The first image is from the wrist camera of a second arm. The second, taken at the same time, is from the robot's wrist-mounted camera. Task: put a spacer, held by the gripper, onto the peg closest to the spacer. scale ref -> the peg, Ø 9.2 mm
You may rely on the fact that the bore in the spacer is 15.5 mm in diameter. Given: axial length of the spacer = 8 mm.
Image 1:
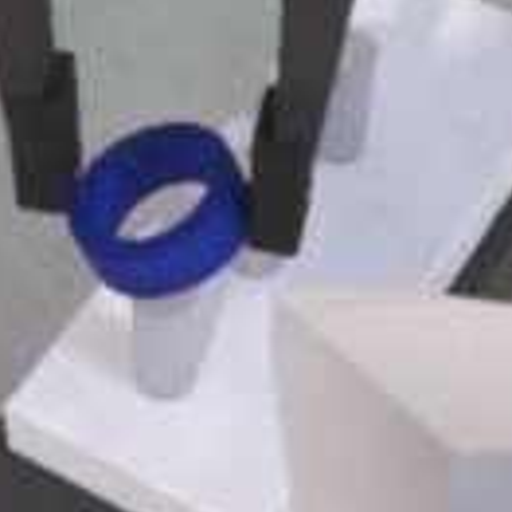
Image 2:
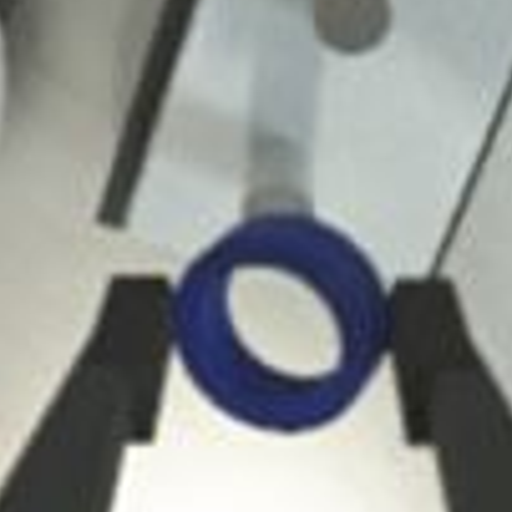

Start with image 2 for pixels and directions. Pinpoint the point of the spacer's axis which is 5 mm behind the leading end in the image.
(277,327)
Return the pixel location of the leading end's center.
(294,309)
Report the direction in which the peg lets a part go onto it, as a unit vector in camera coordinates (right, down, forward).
[-0.02, -0.38, 0.92]
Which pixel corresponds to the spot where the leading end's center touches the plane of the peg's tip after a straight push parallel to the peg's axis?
(293,249)
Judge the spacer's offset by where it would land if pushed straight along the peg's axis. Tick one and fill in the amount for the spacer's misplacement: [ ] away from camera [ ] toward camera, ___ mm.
Away from camera, 4 mm
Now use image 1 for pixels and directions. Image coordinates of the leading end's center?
(172,230)
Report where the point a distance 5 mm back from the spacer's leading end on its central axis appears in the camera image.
(158,204)
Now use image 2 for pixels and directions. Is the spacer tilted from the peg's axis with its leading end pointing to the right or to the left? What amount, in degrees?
right, 21°
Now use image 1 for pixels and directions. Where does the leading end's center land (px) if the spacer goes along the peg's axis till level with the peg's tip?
(172,315)
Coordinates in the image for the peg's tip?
(164,290)
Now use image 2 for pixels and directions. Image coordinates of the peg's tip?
(277,218)
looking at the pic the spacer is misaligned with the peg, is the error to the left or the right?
to the right
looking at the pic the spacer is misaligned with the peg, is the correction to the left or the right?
to the left
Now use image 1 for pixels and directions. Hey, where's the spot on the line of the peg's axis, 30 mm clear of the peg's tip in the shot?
(164,142)
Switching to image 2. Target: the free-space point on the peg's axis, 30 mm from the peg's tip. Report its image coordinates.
(275,321)
